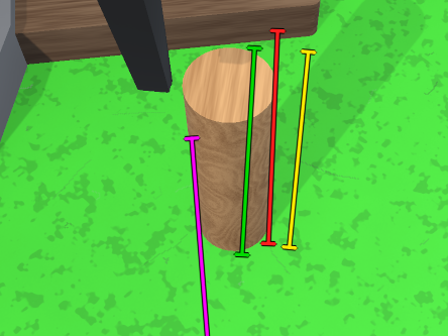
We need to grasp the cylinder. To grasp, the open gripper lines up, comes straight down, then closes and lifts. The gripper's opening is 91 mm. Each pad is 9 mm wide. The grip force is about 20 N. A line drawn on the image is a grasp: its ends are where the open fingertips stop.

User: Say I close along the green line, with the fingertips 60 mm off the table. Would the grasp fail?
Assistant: No
